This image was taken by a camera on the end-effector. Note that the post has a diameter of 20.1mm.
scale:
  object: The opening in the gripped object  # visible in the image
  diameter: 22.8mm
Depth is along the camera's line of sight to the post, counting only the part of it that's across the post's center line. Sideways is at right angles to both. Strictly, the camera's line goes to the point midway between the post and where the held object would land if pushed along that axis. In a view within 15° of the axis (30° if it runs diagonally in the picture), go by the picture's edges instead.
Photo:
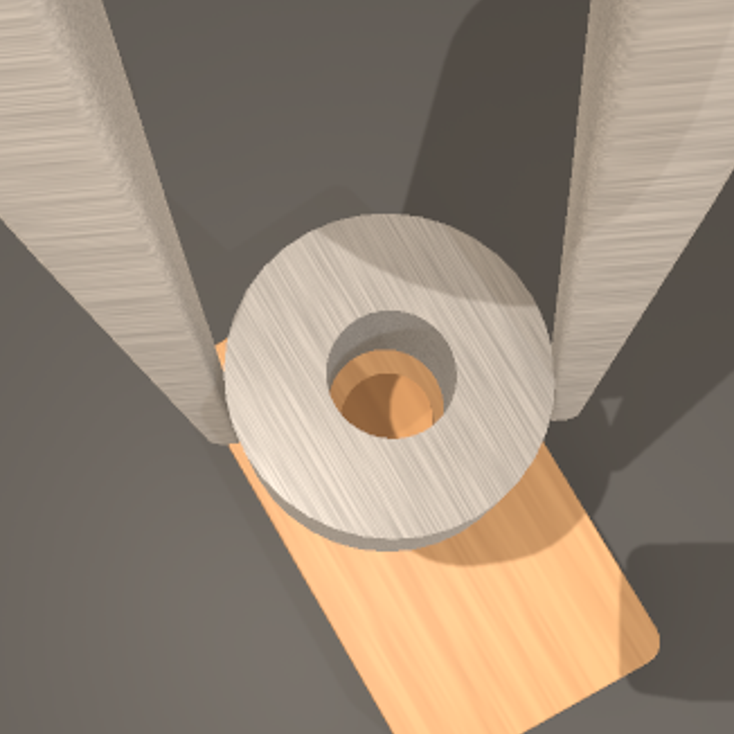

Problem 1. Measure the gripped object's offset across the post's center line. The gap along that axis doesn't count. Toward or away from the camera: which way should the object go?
Away from the camera

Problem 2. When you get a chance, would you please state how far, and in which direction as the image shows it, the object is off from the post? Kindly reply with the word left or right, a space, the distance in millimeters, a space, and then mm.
right 1.3 mm

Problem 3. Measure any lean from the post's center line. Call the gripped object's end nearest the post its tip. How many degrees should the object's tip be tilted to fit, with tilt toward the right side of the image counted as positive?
10.5°

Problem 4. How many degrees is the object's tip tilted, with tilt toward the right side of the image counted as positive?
-10.5°

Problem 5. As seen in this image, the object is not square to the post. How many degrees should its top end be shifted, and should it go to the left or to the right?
10.5 degrees, to the left
